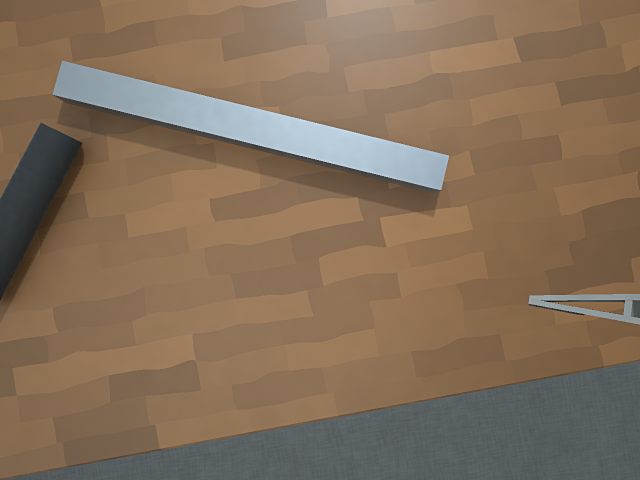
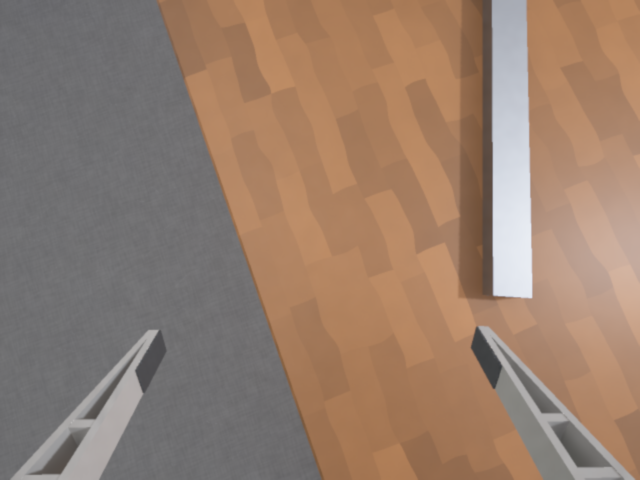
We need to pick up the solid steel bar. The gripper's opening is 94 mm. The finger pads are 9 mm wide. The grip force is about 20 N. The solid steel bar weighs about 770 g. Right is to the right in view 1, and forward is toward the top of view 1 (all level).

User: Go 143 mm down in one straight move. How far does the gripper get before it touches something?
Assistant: About 126 mm
